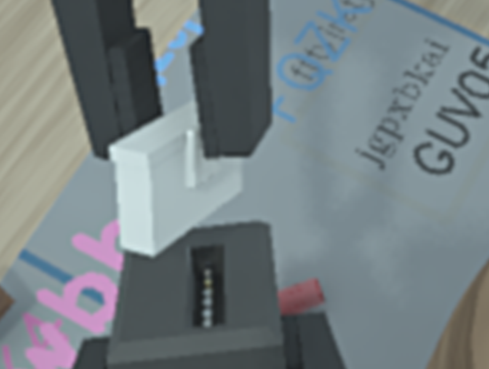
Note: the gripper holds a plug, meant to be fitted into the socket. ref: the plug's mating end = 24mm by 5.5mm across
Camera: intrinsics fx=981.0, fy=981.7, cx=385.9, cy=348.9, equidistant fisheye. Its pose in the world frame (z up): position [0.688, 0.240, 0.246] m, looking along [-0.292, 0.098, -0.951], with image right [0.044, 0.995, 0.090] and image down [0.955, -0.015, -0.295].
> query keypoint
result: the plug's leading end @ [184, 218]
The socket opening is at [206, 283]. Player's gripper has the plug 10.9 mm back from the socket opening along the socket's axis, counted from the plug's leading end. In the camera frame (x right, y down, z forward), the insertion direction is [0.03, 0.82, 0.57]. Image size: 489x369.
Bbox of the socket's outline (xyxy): [185, 243, 225, 328]
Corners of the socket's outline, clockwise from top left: [189, 247], [224, 243], [225, 324], [185, 328]
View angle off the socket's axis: 60 deg
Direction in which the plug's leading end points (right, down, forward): [-0.07, 0.83, 0.55]
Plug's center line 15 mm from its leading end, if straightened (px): [171, 123]
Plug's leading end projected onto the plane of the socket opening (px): [194, 283]

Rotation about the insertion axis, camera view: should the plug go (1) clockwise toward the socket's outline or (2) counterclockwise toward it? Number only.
2

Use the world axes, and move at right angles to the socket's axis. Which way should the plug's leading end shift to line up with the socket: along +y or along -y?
+y

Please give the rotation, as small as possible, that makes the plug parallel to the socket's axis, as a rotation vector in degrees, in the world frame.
[5, 0, 4]

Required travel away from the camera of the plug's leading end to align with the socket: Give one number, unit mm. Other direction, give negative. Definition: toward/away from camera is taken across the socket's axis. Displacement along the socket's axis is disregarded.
-0.5

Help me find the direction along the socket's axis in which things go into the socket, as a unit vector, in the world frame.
[0.62, 0.07, -0.78]

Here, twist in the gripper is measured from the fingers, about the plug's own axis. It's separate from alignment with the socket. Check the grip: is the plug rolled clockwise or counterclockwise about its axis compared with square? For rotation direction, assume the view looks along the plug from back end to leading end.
Clockwise

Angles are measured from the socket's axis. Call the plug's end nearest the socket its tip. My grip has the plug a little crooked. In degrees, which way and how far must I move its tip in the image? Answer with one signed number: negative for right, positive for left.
-6°
